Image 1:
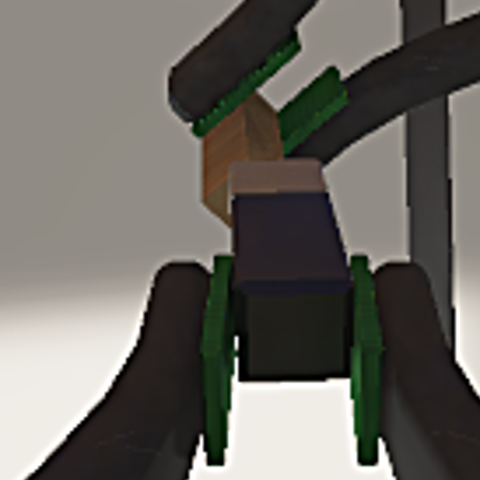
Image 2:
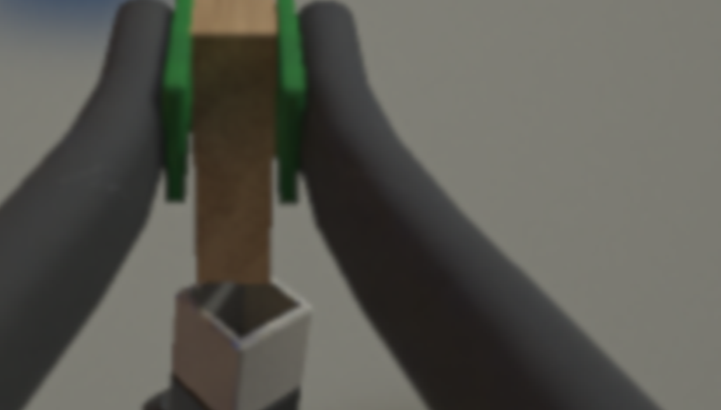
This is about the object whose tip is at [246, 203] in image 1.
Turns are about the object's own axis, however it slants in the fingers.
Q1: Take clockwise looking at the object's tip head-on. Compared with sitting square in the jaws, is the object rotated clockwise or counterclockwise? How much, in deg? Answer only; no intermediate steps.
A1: 0°

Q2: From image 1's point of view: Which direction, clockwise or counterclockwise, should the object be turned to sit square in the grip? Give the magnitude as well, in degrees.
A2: 0°

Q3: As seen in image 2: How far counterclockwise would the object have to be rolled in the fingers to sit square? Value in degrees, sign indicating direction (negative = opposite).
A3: 0
